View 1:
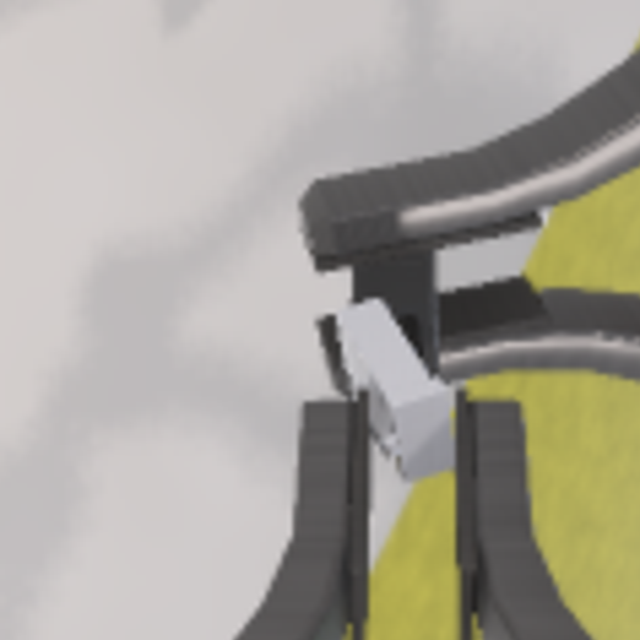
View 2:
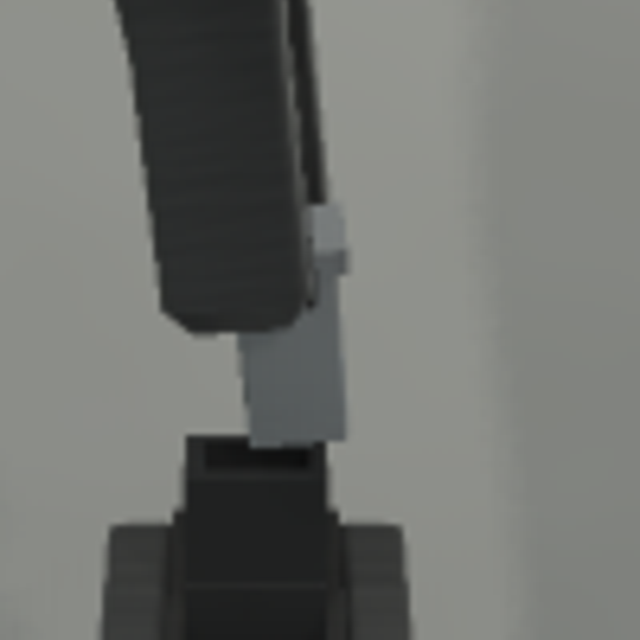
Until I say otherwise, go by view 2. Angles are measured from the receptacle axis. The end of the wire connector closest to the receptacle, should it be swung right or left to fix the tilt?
It should be swung left.
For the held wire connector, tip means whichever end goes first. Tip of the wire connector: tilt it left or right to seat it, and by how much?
Left by 5°
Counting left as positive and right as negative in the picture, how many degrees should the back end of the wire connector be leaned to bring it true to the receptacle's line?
-5°
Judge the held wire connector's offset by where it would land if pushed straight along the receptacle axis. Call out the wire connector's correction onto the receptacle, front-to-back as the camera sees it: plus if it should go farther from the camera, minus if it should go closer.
-2.8 mm
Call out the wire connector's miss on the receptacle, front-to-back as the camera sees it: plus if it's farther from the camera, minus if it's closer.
+2.8 mm
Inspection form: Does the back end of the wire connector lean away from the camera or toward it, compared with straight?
The back end leans 19° toward the camera.
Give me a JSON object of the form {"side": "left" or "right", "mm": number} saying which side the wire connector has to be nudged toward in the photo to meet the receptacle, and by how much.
{"side": "left", "mm": 2.9}
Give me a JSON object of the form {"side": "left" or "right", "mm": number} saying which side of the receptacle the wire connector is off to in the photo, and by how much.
{"side": "right", "mm": 2.9}
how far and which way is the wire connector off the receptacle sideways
2.9 mm right
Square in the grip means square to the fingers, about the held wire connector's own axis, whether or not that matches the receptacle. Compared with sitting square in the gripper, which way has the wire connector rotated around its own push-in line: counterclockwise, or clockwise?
It has rotated counterclockwise, by 8 degrees.
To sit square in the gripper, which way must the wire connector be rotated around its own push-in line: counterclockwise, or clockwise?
It must be rotated clockwise, by 8 degrees.
